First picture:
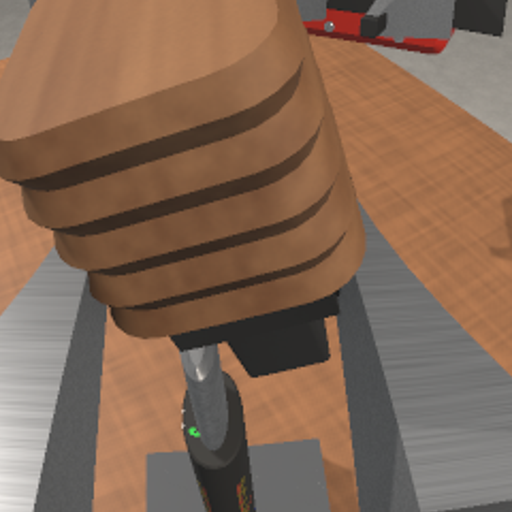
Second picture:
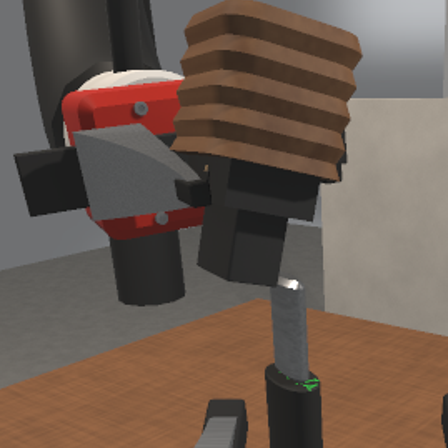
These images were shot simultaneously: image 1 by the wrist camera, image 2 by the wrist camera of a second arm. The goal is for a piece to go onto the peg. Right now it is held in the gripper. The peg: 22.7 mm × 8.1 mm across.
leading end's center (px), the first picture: (282,307)
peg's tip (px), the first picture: (195,331)
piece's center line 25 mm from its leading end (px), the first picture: (245,232)
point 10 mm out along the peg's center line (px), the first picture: (190,301)
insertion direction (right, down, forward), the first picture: [0.10, 0.78, 0.62]
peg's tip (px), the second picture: (286,275)
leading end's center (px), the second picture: (235,276)
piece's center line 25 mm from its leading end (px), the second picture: (247,196)
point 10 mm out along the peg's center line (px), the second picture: (284,245)
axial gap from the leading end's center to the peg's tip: 3.0 mm
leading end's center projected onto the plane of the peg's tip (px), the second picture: (236,285)
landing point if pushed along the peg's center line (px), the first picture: (283,316)
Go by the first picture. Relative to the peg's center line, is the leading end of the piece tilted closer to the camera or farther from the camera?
farther
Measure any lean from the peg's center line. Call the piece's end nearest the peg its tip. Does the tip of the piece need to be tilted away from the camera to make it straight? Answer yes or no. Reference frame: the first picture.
no
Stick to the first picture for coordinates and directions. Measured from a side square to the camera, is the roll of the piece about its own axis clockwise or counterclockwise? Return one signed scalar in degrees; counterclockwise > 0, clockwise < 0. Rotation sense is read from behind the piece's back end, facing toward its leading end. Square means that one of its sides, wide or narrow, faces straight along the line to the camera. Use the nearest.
-16
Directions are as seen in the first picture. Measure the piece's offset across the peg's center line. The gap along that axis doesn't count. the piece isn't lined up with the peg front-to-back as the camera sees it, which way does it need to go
forward, toward the camera
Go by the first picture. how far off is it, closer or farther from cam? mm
farther, 1.5 mm
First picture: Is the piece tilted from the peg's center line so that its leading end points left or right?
right
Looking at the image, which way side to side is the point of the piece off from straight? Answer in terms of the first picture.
Right
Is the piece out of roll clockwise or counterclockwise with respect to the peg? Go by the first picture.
clockwise
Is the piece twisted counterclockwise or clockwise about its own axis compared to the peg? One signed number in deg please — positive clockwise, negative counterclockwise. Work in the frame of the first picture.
2
